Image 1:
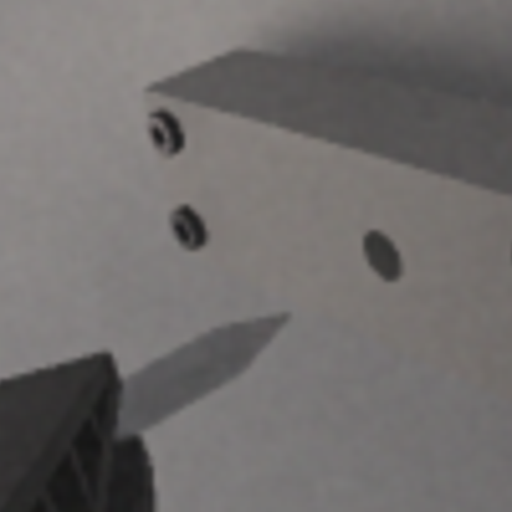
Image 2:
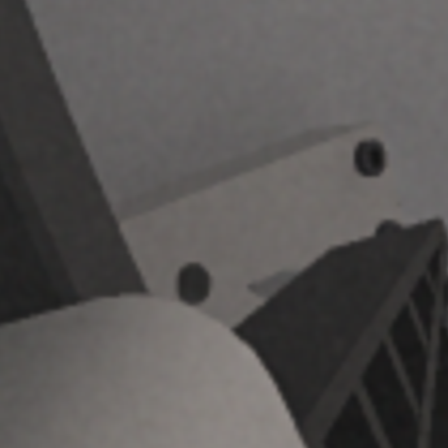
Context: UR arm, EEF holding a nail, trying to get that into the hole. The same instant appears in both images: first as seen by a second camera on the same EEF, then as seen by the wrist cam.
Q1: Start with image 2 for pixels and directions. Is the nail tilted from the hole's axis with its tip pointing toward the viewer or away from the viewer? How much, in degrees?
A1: Unclear from this view: probably between 9° toward and 20° away. A closer look or another angle would help.
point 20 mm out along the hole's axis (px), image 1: [247, 331]
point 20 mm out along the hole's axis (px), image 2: [277, 289]
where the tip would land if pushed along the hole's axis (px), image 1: [386, 260]
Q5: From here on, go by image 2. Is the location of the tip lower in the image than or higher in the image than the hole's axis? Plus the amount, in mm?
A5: higher, 0.1 mm
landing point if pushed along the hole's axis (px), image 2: [190, 283]
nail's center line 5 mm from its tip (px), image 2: [271, 289]
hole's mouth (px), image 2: [193, 284]
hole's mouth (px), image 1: [382, 256]
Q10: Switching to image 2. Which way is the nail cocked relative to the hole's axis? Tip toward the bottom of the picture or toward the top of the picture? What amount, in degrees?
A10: Unclear from this view: somewhere between 12° up and 16° down. A closer look or another angle would help.
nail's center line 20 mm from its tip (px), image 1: [141, 400]
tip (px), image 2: [250, 287]
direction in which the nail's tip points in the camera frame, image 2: [-0.76, 0.06, 0.65]
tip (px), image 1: [288, 315]
